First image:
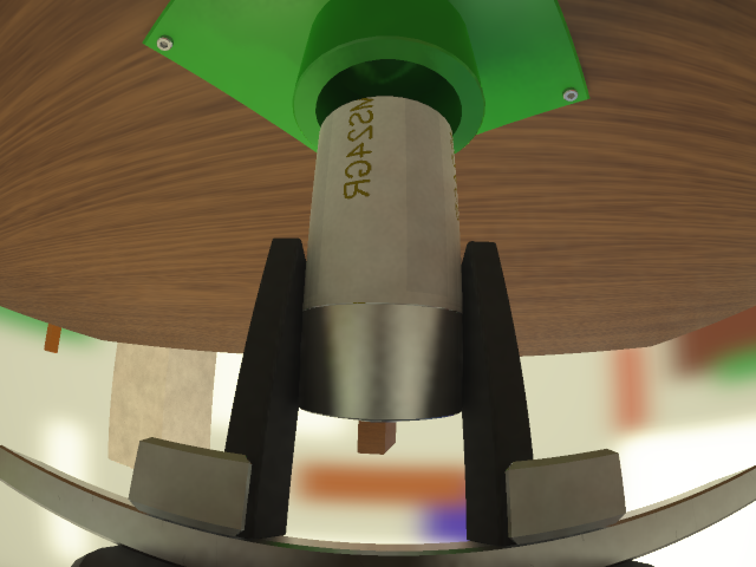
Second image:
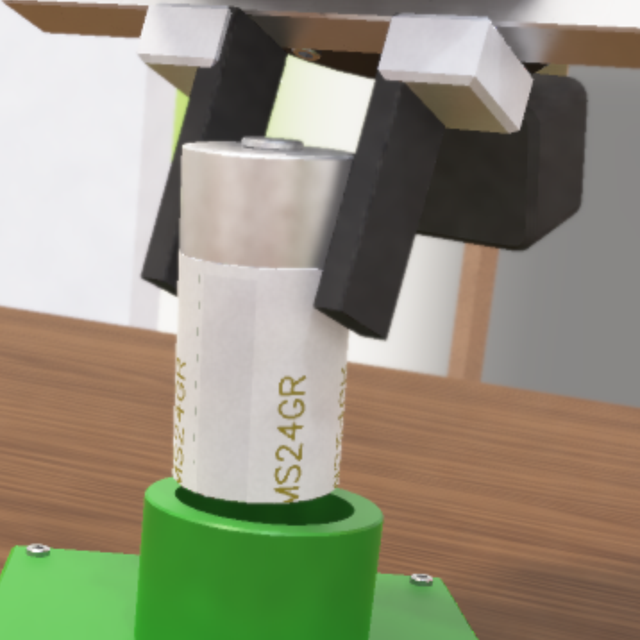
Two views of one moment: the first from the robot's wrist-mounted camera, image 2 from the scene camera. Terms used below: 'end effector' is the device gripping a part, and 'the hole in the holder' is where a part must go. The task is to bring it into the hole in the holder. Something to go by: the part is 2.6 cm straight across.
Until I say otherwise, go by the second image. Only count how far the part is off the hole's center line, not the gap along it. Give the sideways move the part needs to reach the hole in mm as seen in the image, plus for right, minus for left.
+1.7 mm

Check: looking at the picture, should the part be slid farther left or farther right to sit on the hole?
Farther right

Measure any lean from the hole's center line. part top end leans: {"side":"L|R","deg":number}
{"side":"L","deg":3}

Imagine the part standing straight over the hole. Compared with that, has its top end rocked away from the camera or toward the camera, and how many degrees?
Toward the camera, 4 degrees.

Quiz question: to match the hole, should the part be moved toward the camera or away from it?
Away from it

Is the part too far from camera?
No
